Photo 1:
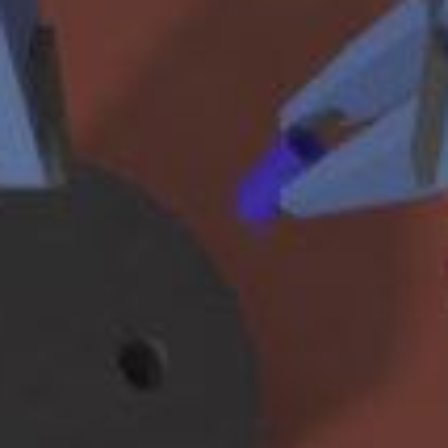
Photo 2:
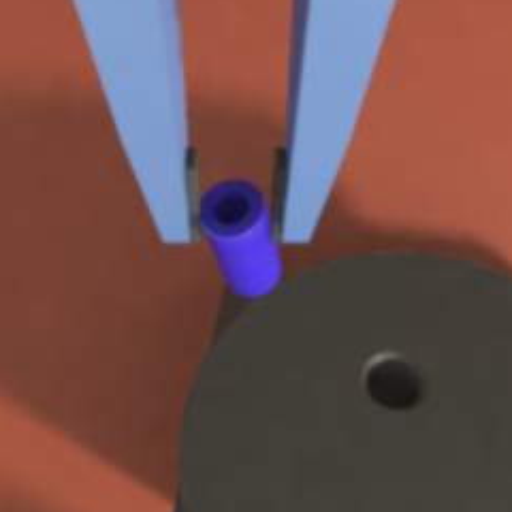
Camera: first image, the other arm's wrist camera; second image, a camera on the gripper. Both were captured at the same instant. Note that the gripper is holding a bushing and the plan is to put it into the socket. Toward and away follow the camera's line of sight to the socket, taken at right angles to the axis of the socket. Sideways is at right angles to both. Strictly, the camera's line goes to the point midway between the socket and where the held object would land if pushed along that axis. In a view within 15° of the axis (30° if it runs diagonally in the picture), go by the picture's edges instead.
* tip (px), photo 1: x=254, y=204
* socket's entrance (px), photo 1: x=143, y=362
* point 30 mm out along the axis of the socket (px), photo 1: x=212, y=330
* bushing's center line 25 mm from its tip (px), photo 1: x=302, y=149
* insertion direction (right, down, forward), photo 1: [-0.64, 0.24, 0.73]
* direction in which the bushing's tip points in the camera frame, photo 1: [-0.47, 0.43, 0.77]
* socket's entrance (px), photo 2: x=394, y=381
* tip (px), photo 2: x=252, y=270
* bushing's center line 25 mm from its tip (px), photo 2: x=232, y=212
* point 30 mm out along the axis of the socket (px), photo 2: x=424, y=320
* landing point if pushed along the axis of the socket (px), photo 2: x=250, y=345
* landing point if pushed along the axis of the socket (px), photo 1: x=177, y=248
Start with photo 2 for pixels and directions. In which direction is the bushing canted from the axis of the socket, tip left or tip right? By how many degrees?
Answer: right, 6.4°
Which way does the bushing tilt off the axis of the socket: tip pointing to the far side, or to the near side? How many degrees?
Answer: far side, 13.1°
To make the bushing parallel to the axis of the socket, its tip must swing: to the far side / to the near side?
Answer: near side
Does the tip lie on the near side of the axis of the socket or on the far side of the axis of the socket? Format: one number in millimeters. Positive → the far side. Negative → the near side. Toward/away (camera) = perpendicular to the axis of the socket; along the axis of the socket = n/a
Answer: +0.6
